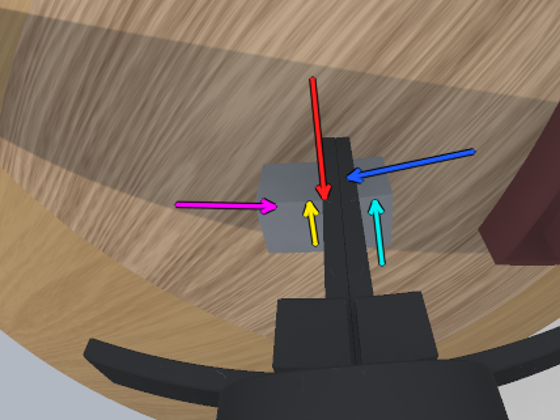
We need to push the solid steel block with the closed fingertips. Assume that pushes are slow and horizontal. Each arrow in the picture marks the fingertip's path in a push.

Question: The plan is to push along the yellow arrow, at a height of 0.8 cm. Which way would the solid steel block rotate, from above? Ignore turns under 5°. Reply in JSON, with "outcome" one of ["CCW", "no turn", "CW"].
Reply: {"outcome": "CW"}

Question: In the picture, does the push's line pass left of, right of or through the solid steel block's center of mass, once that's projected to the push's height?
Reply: Left of it

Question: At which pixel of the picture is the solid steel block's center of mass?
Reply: (325, 206)

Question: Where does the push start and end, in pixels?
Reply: From (315, 243) to (309, 203)
